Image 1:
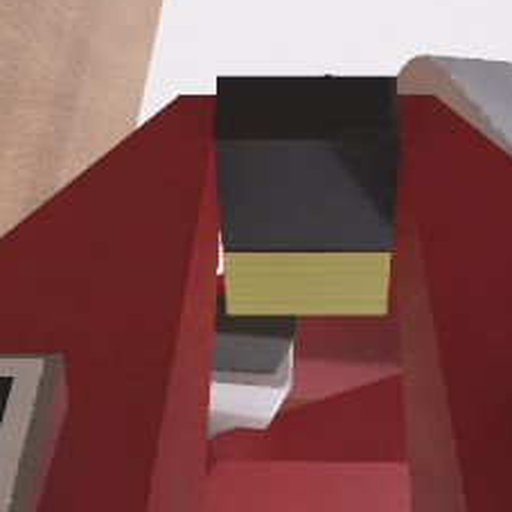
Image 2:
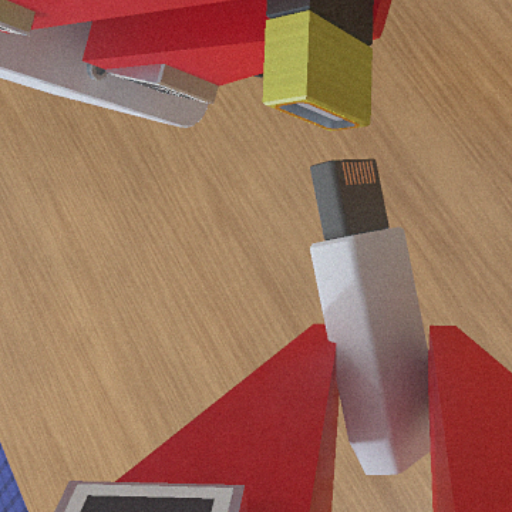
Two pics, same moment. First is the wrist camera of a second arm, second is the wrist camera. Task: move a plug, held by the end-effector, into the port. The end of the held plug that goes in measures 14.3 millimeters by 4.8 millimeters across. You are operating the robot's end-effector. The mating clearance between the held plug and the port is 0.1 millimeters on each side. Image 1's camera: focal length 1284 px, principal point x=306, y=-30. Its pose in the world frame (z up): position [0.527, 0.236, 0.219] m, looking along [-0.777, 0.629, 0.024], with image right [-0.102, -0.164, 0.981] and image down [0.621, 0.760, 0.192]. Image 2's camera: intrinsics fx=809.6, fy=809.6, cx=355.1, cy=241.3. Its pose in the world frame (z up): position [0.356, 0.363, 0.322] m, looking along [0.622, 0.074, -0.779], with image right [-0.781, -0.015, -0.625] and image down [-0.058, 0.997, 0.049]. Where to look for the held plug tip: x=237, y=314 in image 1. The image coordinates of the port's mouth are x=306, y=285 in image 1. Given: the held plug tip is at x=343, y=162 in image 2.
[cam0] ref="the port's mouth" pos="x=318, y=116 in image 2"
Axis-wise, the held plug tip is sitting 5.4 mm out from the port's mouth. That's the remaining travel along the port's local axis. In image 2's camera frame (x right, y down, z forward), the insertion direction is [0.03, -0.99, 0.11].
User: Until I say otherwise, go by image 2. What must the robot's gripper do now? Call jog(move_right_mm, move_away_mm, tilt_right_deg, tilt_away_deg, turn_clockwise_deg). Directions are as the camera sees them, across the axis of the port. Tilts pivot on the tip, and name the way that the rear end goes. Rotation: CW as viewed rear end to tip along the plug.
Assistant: jog(-4.1, -6.8, -13, -6, 0)
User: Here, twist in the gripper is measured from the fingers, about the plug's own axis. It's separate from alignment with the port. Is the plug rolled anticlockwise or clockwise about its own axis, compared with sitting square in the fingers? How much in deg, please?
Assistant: anticlockwise, 29°
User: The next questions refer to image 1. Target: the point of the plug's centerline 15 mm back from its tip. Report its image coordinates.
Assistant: x=216, y=362
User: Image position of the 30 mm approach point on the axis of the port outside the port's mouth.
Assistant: x=306, y=411
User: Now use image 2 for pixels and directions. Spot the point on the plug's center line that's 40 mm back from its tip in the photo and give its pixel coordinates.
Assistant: x=393, y=409
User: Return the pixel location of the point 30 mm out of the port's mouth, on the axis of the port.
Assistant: x=312, y=316
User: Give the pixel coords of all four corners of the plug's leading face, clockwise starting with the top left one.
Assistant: x=306, y=166, x=332, y=159, x=378, y=158, x=354, y=164
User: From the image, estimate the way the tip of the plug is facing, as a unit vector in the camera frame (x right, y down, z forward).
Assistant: [-0.20, -0.98, 0.00]
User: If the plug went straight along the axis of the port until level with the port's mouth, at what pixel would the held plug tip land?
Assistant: x=344, y=128
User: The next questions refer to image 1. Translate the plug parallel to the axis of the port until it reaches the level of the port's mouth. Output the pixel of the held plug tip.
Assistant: x=235, y=289
